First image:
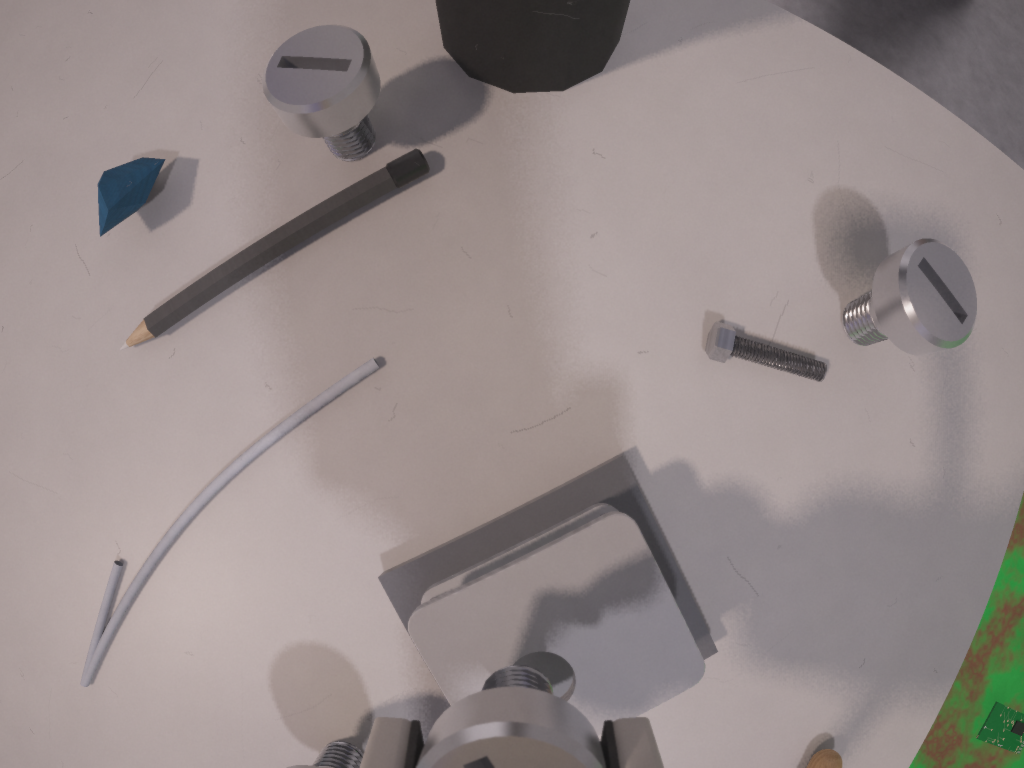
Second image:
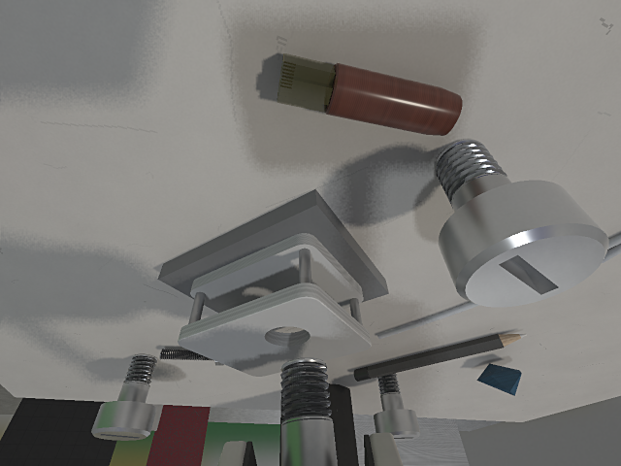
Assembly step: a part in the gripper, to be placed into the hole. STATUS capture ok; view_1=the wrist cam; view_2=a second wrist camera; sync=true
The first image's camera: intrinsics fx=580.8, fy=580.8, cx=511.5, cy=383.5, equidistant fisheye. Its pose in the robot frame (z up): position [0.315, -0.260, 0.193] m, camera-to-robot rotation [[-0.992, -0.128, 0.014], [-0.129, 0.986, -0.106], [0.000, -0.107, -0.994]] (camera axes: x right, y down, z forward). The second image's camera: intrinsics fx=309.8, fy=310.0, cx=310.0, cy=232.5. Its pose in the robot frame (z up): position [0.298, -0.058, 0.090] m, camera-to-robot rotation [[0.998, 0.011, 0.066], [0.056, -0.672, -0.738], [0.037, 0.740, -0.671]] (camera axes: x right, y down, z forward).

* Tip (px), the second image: (303, 365)
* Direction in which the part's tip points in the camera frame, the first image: [0.04, 0.10, 0.99]
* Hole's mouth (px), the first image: (541, 682)
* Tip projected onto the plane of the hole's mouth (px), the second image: (303, 337)
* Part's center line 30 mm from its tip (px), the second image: (308, 451)
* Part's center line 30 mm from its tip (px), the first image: (514, 748)
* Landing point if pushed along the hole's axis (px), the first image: (517, 678)

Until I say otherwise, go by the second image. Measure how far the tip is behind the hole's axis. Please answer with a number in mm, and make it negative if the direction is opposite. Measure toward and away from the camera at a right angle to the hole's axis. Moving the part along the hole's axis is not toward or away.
0.8

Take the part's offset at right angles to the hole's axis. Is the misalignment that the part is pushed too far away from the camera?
Yes
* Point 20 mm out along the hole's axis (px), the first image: (544, 711)

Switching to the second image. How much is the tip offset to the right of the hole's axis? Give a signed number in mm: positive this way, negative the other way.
7.0

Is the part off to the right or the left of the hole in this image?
The right
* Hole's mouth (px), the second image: (287, 336)

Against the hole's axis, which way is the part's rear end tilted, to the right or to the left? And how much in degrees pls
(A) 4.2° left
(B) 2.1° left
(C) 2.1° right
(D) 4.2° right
C

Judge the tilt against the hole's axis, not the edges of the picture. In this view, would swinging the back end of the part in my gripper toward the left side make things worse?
No
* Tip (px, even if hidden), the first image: (517, 695)
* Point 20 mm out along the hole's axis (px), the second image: (286, 384)
